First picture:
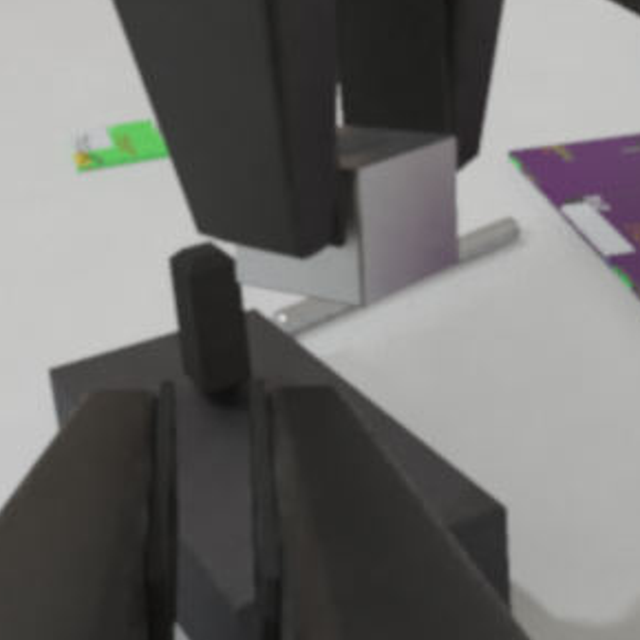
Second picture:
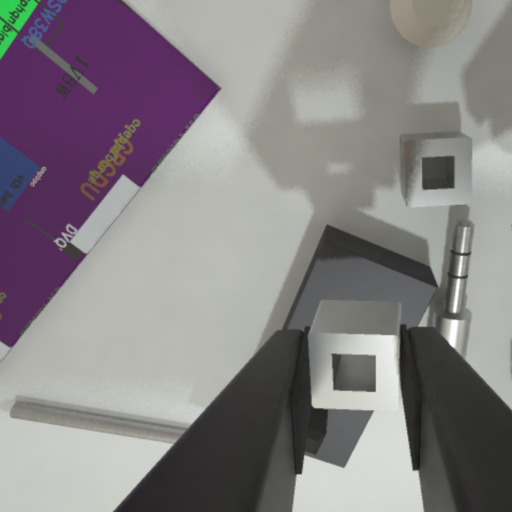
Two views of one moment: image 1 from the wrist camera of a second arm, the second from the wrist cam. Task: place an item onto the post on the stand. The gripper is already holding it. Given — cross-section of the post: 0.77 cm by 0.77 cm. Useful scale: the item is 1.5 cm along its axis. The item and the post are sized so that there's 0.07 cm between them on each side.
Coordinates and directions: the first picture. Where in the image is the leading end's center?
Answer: (348, 274)
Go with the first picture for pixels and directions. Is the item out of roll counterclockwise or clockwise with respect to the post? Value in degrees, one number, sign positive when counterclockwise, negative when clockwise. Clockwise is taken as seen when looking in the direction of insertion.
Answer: 24
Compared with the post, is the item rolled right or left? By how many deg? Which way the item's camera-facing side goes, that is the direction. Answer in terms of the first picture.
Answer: 24 degrees right
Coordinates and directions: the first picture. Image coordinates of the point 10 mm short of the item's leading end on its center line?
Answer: (344, 187)
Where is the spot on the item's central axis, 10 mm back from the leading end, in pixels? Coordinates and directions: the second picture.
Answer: (356, 359)
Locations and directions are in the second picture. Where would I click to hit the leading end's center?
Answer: (361, 335)
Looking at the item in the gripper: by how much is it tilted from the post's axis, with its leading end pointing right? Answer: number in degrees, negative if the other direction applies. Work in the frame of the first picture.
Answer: -2
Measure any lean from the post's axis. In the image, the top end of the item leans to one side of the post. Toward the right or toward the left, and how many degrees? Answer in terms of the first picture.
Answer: Toward the right, 2°
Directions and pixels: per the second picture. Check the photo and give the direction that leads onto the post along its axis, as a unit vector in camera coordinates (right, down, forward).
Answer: [-0.04, -0.33, 0.94]
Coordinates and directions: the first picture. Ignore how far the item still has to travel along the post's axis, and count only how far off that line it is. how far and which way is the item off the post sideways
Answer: 17.9 mm right
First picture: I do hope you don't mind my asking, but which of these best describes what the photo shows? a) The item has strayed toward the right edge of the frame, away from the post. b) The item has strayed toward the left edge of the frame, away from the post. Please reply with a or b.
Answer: a
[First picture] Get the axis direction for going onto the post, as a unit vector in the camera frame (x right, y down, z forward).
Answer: [0.10, 0.93, 0.34]
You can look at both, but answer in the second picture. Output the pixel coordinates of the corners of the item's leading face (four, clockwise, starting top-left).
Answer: (320, 299), (401, 301), (400, 370), (323, 367)
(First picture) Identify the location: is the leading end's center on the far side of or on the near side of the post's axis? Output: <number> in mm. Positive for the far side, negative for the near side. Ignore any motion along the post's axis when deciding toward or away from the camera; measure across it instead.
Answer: -36.5
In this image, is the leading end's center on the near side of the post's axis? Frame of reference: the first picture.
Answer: yes
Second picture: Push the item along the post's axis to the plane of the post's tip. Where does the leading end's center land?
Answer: (360, 317)
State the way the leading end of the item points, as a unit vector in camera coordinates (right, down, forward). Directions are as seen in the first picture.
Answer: [0.06, 0.97, 0.24]
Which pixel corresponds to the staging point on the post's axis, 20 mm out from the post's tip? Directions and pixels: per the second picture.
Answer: (300, 501)
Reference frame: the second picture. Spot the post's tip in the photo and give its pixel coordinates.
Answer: (307, 444)
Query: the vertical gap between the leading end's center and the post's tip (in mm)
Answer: 9.6
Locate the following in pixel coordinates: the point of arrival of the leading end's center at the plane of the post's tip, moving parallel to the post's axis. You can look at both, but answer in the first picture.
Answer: (355, 350)
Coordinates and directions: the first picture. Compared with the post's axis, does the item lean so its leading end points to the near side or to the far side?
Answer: near side
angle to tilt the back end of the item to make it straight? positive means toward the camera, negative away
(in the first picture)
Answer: +6°
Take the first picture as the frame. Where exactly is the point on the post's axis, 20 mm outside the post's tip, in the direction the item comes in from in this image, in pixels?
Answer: (184, 112)
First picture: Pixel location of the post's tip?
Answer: (201, 248)
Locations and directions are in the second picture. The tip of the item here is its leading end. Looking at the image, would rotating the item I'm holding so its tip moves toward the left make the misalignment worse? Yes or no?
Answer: No
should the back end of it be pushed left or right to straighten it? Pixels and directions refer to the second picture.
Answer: right
